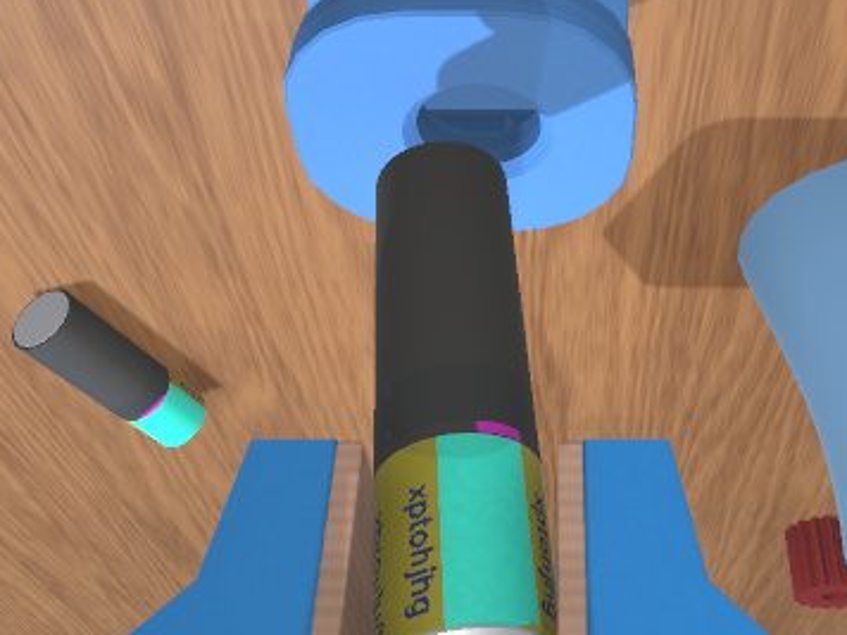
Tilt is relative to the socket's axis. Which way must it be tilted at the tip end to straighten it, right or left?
right
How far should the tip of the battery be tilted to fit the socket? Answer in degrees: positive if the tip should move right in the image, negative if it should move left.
+6°
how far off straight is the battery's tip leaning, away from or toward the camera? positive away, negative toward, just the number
+7°
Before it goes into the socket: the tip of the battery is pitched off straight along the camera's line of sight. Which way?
Away from the lens
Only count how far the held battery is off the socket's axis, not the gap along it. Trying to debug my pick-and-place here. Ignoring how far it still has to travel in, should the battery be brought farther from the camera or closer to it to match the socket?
Farther
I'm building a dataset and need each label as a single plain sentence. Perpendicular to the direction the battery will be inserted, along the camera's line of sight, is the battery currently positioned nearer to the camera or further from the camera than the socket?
It is positioned nearer to the camera.
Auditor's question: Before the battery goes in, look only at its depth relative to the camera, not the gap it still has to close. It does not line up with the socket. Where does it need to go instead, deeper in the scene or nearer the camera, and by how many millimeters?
Deeper in the scene, 3.9 mm
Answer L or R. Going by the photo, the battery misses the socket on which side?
L
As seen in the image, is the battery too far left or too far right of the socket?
Too far left
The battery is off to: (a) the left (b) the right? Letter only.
a
